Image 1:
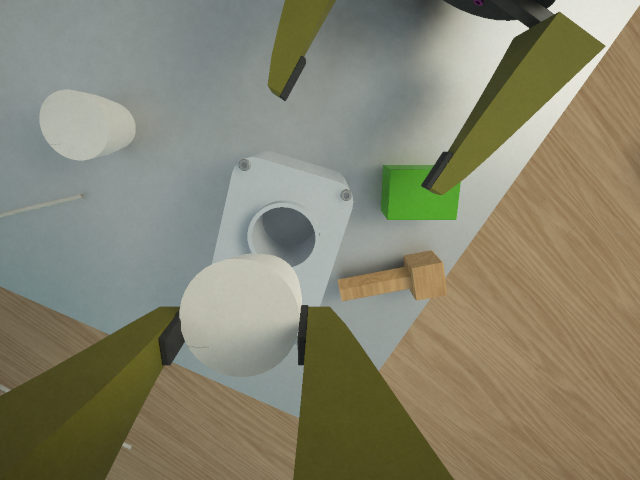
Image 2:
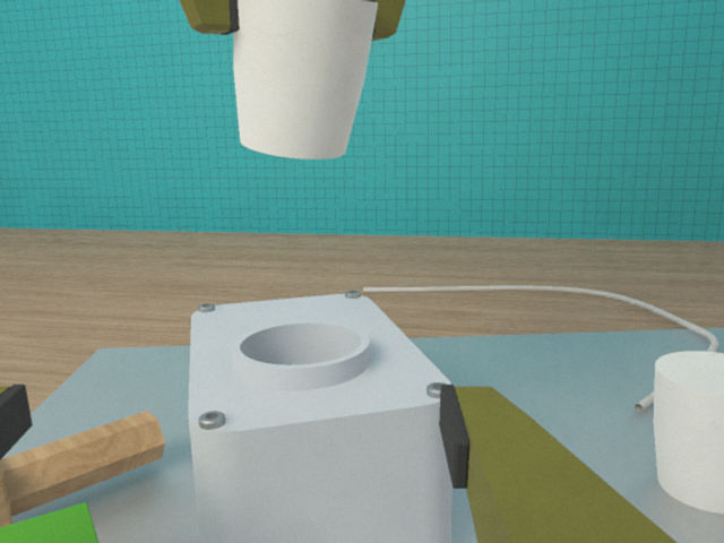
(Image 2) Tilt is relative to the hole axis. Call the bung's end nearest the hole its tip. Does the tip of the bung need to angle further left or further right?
Further right

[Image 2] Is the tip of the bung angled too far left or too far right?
Too far left

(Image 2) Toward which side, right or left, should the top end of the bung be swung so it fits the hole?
left

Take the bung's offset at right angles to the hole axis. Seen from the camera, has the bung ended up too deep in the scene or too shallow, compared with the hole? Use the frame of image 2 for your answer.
Too deep

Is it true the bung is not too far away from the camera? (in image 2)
No

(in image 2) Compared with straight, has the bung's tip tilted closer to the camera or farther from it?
Farther from the camera.
